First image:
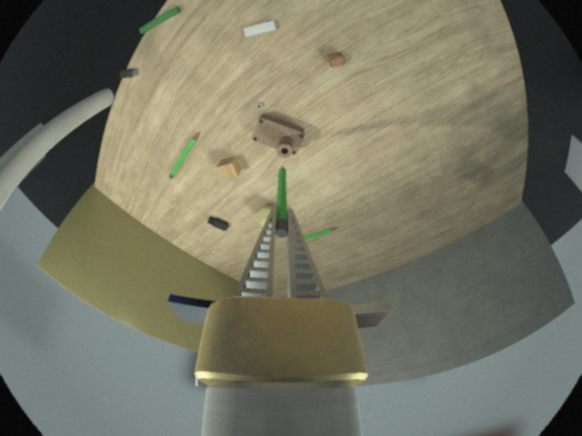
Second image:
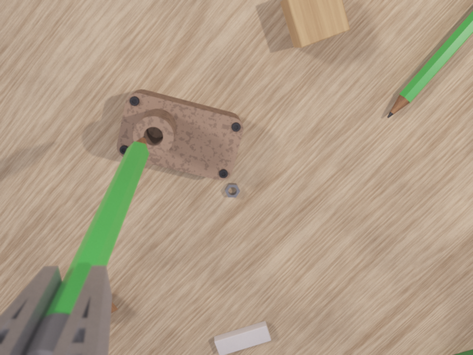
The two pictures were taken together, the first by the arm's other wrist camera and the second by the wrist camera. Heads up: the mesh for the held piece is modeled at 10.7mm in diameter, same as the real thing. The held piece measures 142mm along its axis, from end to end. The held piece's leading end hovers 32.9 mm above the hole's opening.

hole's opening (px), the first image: (284, 151)
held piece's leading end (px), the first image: (282, 166)
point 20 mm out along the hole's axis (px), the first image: (283, 157)
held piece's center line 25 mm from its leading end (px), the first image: (282, 173)
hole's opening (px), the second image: (153, 136)
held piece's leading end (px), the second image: (144, 136)
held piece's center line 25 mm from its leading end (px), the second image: (135, 158)
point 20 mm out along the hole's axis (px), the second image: (149, 143)
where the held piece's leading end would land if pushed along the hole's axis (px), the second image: (151, 125)
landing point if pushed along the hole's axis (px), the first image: (284, 154)
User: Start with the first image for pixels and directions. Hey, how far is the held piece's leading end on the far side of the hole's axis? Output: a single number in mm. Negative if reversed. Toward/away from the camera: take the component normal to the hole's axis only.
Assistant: 6.2
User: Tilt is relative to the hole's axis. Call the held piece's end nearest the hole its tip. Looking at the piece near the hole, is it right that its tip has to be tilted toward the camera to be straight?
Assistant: Yes
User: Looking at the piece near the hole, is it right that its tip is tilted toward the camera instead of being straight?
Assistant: No
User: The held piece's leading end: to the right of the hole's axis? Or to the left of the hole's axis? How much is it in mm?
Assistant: 1.3 mm right
